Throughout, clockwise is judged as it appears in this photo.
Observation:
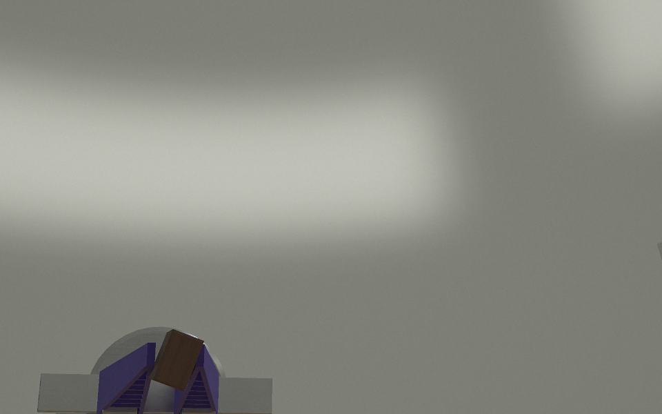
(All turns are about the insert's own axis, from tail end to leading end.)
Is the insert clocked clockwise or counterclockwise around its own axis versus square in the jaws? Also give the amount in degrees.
clockwise, 19°

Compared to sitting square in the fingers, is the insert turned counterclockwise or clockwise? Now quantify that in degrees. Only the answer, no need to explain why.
clockwise, 19°
